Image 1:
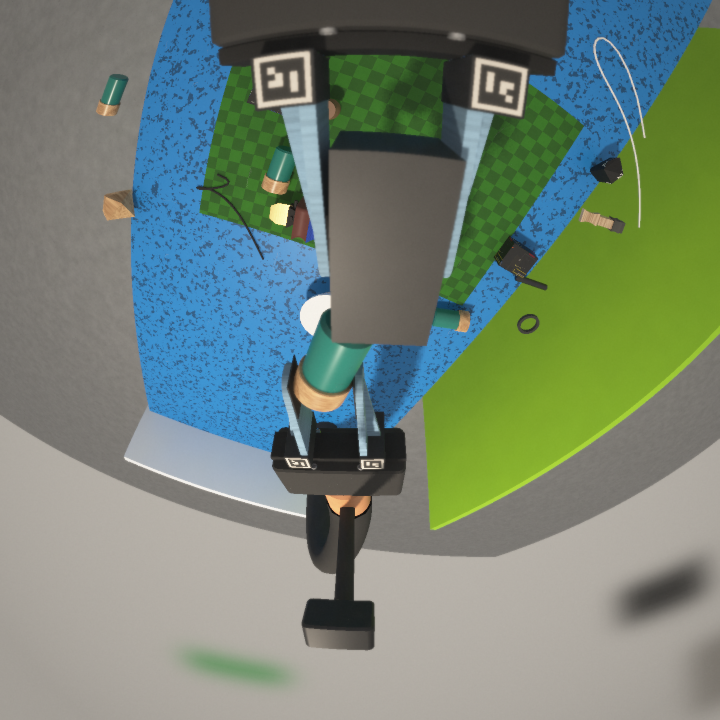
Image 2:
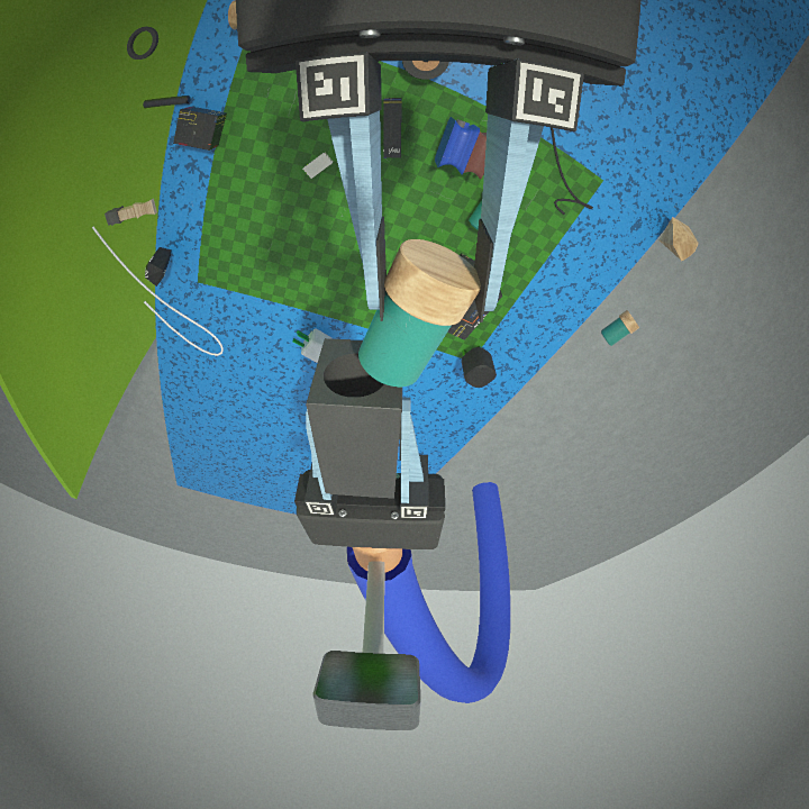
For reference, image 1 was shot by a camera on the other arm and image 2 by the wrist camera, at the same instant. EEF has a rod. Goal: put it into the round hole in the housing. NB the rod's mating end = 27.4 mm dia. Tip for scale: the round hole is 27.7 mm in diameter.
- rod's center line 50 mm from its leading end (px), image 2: (441, 266)

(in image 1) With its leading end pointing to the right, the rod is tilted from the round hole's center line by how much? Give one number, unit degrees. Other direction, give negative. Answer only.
19
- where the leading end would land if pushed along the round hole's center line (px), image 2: (387, 375)
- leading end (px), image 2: (388, 365)
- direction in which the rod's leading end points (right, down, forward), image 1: [0.37, -0.63, -0.68]
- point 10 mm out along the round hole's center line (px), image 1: (379, 331)
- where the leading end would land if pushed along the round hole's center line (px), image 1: (350, 313)
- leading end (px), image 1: (349, 323)
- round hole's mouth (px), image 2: (355, 374)
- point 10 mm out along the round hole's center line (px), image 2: (354, 356)
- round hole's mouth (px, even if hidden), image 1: (381, 315)

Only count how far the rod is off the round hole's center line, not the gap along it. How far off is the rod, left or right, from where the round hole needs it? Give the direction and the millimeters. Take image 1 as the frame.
14.0 mm left

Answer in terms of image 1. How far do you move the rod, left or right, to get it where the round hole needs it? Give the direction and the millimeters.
14.0 mm right
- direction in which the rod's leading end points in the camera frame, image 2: [-0.40, 0.61, 0.69]

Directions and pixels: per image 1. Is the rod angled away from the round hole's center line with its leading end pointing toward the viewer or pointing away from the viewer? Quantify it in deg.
away, 1°

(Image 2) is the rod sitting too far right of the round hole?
yes

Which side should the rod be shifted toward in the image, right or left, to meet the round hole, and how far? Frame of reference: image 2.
Left, 13.9 mm

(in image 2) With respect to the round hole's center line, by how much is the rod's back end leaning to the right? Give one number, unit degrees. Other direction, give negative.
19

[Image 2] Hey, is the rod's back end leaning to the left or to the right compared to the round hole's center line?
right
